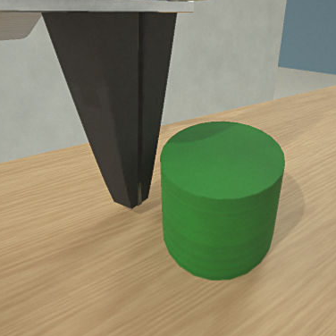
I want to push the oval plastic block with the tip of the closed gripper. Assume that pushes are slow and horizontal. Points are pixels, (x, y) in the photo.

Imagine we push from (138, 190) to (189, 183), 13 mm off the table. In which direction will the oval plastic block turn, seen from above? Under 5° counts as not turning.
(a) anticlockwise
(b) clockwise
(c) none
b
